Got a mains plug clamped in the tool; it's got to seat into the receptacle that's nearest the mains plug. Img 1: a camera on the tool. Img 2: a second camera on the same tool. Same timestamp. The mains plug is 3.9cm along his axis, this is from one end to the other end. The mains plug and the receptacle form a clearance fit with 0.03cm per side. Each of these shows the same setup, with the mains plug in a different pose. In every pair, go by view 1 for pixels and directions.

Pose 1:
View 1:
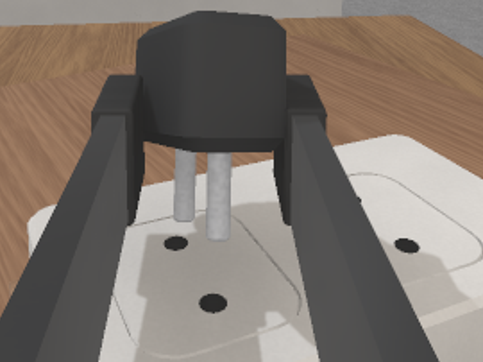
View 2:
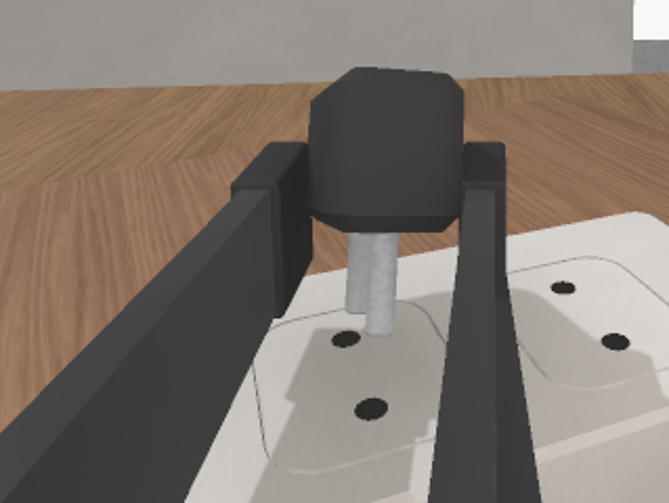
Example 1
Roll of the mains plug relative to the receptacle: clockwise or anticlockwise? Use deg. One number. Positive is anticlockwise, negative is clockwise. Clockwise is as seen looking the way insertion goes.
-2

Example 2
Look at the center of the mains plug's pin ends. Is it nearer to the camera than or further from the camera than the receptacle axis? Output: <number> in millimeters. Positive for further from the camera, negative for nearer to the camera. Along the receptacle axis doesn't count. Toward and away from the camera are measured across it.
3

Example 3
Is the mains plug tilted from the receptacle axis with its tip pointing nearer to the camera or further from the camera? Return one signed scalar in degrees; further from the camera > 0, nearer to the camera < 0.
-22

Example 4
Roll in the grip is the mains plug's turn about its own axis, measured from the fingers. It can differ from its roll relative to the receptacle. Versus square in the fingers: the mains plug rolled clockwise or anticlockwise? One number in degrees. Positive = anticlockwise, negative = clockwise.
21
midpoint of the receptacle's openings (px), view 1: (193, 270)
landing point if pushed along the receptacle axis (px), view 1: (199, 260)

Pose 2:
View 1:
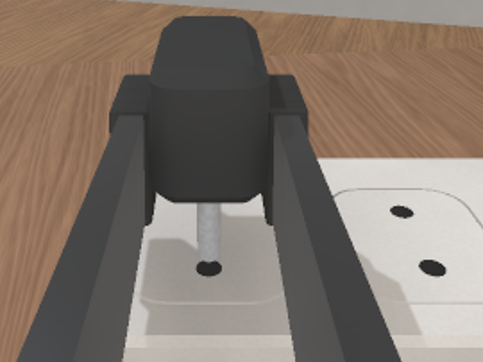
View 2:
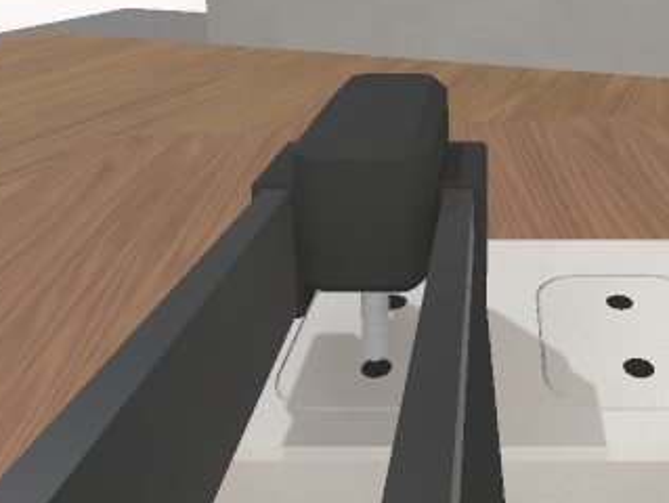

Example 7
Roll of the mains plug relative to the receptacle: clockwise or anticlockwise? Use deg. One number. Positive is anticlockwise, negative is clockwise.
0

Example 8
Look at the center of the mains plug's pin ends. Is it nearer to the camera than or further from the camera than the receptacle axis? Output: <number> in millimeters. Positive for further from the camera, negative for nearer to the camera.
0

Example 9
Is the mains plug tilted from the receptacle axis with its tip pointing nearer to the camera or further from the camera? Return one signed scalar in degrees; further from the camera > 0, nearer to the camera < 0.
0

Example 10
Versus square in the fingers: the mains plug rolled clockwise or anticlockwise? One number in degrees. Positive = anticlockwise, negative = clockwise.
0
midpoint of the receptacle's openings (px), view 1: (208, 237)
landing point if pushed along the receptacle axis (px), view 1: (208, 237)

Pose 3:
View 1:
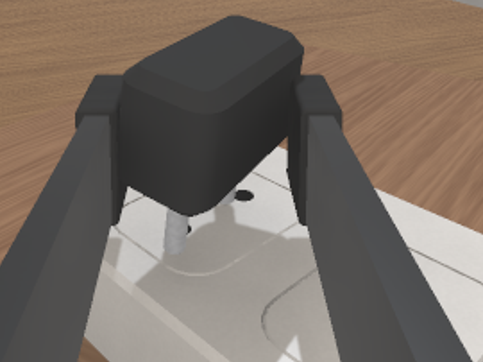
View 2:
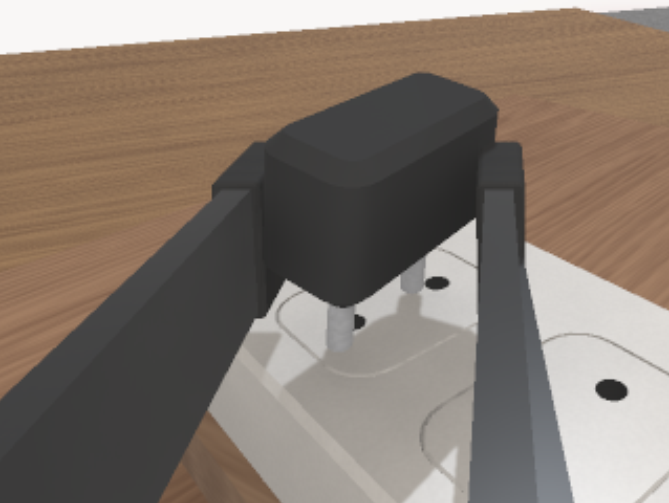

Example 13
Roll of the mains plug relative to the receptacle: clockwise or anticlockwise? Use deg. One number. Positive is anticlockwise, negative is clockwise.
15

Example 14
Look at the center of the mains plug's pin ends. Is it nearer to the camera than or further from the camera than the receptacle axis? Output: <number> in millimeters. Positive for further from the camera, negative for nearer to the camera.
-6

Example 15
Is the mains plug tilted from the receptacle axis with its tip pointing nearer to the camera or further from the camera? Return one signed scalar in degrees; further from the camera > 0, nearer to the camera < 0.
7

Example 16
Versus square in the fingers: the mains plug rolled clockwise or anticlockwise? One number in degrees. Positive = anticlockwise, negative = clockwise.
-32
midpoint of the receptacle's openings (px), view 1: (212, 211)
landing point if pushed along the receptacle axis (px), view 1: (200, 226)

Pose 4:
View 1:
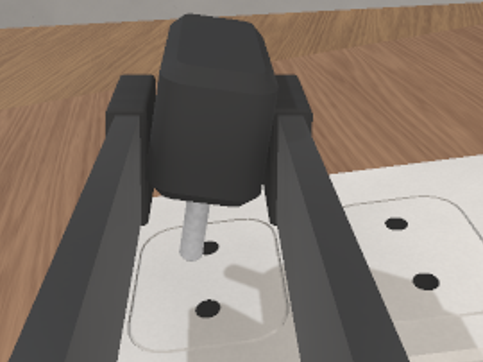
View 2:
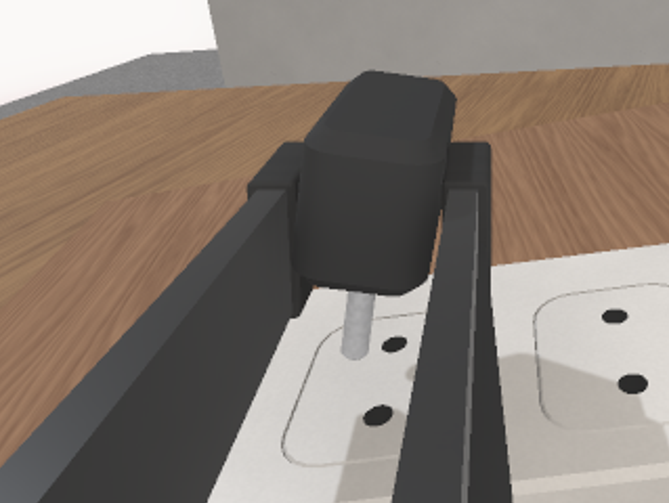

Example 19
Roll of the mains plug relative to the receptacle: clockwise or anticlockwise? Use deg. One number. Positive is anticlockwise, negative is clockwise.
0

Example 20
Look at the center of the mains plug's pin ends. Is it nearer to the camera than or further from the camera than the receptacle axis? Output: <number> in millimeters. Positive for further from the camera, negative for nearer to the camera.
-1

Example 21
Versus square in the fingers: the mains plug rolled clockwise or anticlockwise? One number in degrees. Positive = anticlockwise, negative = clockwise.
0
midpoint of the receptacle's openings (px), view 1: (208, 276)
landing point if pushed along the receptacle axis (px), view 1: (200, 281)

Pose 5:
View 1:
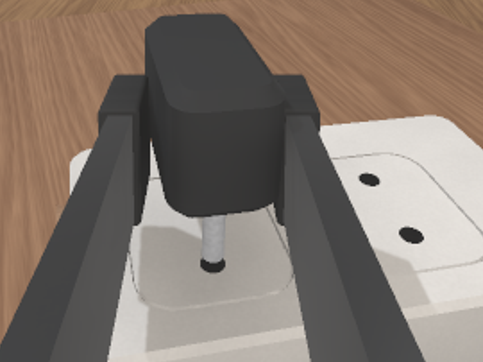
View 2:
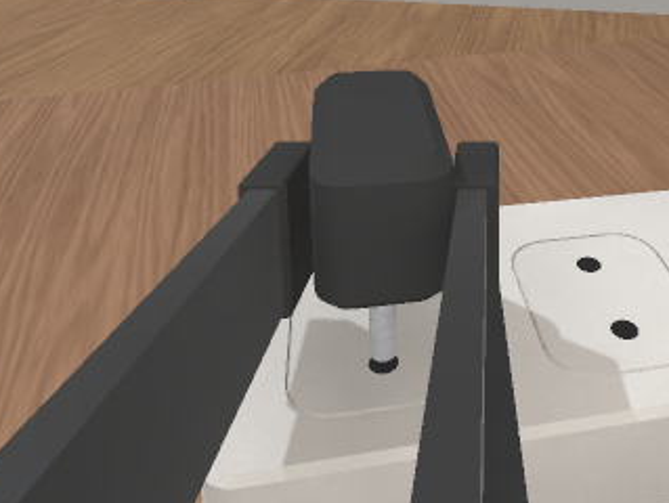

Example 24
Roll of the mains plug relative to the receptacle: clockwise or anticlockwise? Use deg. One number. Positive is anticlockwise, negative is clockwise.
0

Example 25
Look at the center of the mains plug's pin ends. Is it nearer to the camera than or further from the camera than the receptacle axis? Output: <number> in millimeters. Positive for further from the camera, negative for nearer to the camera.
0

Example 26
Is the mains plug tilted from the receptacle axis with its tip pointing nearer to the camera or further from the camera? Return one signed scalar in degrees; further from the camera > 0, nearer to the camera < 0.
-1

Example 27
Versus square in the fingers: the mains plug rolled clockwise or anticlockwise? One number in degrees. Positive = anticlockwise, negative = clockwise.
12
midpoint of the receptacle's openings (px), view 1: (202, 229)
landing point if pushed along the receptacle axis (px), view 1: (202, 229)

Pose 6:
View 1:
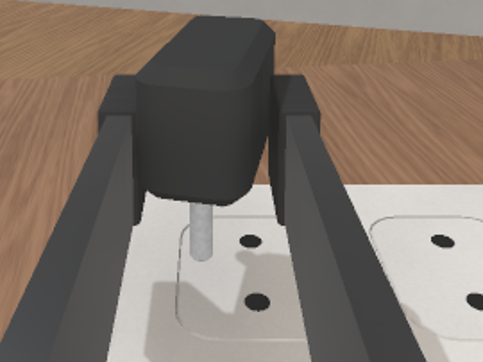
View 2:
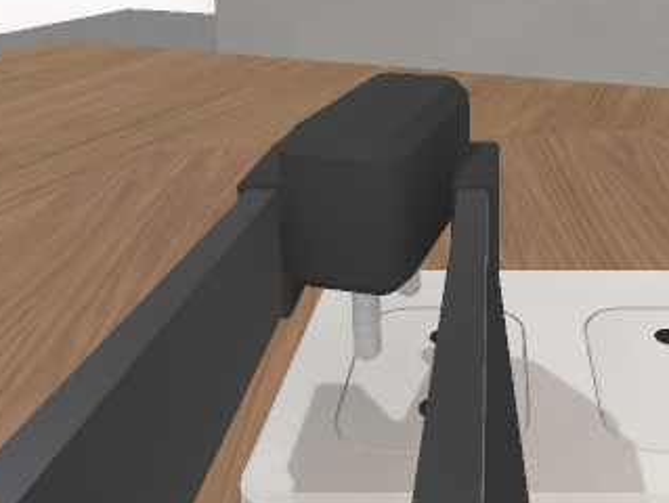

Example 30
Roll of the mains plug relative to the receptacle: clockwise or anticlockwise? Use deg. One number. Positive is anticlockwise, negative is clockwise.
-13

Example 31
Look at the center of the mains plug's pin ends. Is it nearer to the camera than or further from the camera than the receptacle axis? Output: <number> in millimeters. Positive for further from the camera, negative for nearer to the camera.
0

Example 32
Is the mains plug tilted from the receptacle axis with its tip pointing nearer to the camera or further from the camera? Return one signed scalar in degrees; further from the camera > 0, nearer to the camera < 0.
0

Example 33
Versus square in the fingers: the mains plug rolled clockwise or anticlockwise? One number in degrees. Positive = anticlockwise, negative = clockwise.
-13
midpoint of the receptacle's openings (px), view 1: (253, 269)
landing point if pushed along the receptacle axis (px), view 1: (212, 267)
